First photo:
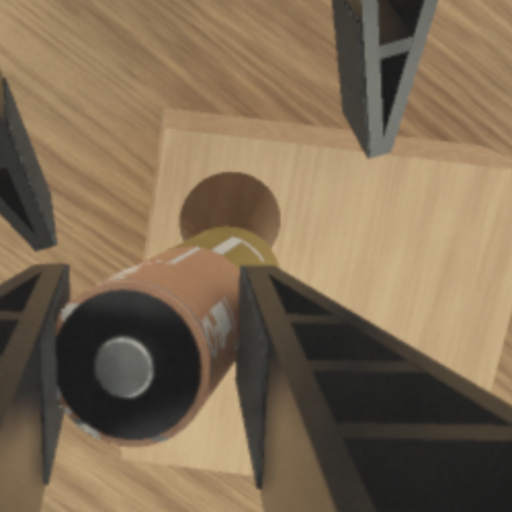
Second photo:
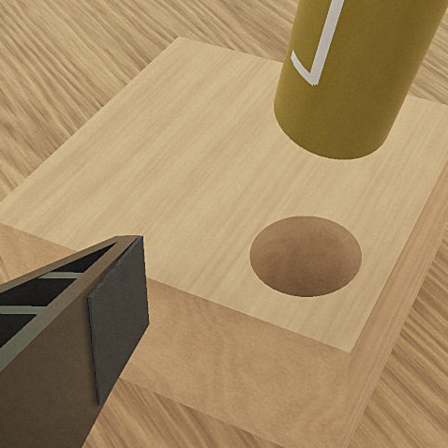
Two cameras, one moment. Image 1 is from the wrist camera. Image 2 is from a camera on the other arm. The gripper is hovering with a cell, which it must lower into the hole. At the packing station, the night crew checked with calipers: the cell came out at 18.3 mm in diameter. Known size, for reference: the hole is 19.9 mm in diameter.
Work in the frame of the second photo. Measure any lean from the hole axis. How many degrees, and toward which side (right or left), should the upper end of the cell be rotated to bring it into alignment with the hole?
11° to the left

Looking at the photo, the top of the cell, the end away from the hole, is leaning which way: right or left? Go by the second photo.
right

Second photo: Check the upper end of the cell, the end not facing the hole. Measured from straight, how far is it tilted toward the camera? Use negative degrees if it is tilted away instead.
11°

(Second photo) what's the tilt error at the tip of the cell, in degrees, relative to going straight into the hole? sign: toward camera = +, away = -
-11°

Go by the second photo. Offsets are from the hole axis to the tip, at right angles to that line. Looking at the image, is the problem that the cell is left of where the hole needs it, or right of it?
It's right of it.

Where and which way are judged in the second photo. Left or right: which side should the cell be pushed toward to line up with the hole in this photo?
left

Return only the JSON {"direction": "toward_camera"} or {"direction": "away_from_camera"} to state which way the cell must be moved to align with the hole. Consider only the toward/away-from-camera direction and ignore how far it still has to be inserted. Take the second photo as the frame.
{"direction": "toward_camera"}

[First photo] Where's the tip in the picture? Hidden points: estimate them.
(227,279)

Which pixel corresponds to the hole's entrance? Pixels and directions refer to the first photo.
(229,221)

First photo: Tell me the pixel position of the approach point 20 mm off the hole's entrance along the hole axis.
(238,246)

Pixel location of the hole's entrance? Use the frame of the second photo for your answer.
(305,254)

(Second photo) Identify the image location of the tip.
(331,114)

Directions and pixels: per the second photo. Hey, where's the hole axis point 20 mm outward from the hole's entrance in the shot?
(308,166)

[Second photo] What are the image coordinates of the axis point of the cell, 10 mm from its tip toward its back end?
(349,66)

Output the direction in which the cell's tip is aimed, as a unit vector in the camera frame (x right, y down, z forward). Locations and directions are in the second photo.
[-0.18, 0.51, 0.84]

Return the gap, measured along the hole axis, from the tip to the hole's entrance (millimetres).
27.7

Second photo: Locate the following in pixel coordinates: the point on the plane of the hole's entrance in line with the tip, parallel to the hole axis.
(324,241)

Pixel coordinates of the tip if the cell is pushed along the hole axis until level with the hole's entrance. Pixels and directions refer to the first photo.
(217,241)
